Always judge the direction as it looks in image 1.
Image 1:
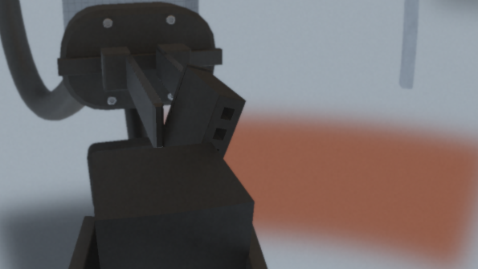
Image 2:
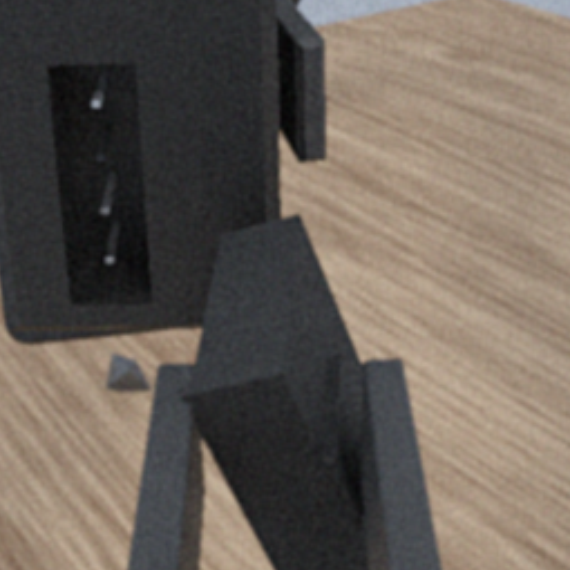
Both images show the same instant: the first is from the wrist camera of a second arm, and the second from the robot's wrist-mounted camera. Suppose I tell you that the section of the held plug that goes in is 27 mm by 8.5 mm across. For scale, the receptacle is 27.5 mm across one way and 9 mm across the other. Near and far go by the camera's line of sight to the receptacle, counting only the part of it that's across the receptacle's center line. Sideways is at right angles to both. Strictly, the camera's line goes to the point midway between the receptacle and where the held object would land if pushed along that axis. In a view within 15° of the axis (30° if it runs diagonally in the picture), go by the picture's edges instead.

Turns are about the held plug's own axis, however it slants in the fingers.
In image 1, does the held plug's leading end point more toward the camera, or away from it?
toward

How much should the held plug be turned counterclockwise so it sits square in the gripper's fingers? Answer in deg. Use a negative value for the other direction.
19

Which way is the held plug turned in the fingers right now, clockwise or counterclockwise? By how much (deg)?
19 degrees clockwise
